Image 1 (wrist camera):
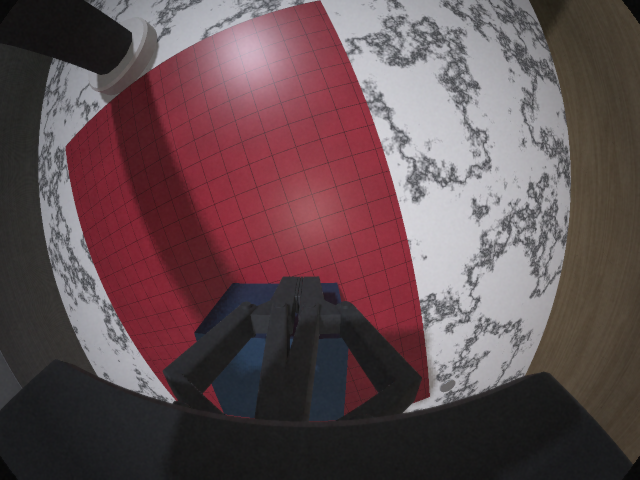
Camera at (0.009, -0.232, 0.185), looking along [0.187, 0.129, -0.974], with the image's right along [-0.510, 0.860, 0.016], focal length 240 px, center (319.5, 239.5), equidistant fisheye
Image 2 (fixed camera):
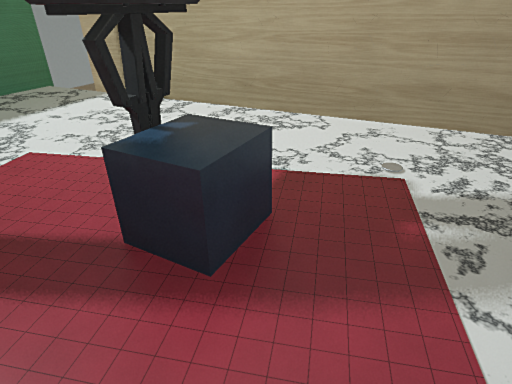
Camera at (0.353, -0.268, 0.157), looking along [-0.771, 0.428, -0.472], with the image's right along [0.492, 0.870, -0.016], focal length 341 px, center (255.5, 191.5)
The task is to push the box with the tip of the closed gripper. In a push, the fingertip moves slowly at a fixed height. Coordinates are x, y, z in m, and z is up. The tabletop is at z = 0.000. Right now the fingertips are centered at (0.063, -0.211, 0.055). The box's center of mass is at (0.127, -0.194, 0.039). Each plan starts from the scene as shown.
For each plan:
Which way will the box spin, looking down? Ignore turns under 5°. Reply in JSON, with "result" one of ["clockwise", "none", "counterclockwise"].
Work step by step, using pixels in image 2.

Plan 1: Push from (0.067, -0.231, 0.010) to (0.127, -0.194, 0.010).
Center of mass: (197, 184)
Path: (137, 197) to (200, 216)
The line of the push goes through the center of mass.
That leaves almost no lever to turn it.
Answer: {"result": "none"}

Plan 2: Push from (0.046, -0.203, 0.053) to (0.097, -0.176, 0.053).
Center of mass: (197, 184)
Path: (155, 138) to (203, 150)
Looking along the push, its line passes 0.030 m left of the center of mass.
Pushing on the left turns it clockwise.
Answer: {"result": "clockwise"}

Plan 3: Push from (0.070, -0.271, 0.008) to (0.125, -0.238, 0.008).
Center of mass: (197, 184)
Path: (89, 212) to (146, 233)
Looking along the push, its line passes 0.036 m right of the center of mass.
Pushing on the right turns it counterclockwise.
Answer: {"result": "counterclockwise"}

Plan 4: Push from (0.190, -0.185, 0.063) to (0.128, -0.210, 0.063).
Center of mass: (197, 184)
Path: (245, 185) to (172, 159)
Looking along the push, its line passes 0.015 m left of the center of mass.
Pushing on the left turns it clockwise.
Answer: {"result": "clockwise"}

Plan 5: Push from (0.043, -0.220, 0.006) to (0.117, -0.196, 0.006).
Center of mass: (197, 184)
Path: (144, 187) to (194, 215)
Looking along the push, its line passes 0.001 m left of the center of mass.
That leaves almost no lever to turn it.
Answer: {"result": "none"}
